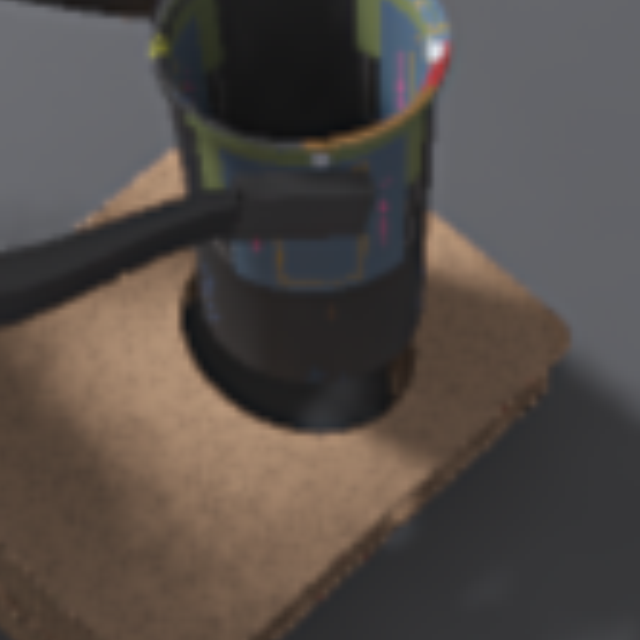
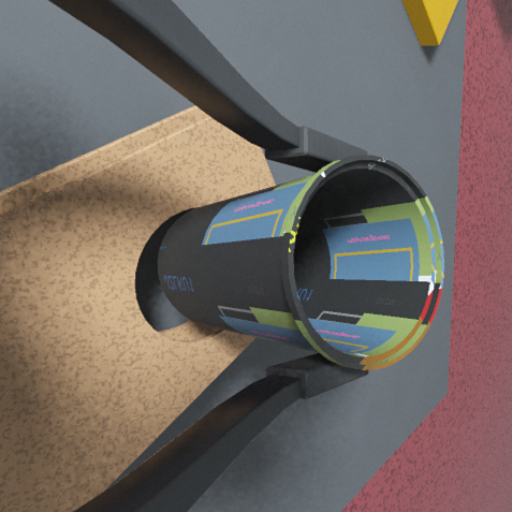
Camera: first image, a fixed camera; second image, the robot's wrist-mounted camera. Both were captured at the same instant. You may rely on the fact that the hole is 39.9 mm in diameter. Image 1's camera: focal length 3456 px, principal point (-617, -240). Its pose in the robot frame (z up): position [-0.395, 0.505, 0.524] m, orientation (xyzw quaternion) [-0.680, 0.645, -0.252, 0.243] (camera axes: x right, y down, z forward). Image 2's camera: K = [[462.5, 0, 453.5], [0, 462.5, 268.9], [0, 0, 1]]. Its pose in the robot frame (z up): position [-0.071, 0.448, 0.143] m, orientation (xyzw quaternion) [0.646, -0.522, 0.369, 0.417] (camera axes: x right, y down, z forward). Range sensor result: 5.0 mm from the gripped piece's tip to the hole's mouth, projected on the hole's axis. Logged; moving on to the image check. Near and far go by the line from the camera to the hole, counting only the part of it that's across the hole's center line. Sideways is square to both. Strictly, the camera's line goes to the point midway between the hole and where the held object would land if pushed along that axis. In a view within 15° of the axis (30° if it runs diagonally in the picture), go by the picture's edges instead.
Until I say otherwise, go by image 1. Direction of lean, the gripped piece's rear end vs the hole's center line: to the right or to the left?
left
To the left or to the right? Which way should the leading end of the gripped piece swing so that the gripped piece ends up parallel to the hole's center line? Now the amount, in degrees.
left, 16°
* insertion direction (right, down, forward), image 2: [-0.91, -0.15, 0.38]
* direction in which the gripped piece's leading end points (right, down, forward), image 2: [-0.81, 0.00, 0.58]
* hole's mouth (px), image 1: (297, 332)
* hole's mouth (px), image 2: (204, 274)
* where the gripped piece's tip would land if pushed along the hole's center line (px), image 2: (212, 262)
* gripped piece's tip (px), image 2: (224, 265)
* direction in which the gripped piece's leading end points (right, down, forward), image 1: [0.21, 0.74, 0.64]
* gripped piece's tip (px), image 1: (312, 297)
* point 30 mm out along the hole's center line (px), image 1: (339, 235)
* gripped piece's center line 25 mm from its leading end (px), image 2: (274, 264)
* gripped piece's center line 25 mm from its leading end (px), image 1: (307, 201)
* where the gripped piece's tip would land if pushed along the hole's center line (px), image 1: (305, 313)
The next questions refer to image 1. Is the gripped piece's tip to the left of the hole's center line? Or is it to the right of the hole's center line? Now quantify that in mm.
right, 0.1 mm
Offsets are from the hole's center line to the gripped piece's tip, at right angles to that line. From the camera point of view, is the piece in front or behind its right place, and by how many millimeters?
Behind, 4.3 mm
